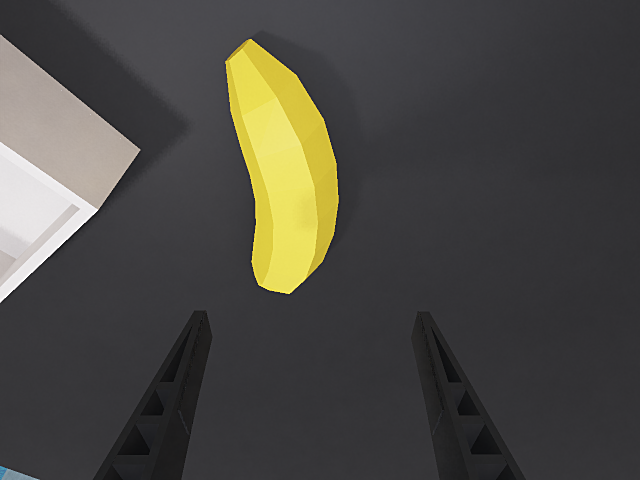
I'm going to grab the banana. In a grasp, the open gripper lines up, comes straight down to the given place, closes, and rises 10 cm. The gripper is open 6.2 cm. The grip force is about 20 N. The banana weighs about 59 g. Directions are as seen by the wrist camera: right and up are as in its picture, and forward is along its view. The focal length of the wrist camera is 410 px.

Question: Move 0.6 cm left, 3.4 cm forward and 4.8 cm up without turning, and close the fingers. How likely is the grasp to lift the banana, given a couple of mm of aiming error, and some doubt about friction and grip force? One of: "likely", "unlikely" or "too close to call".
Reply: too close to call
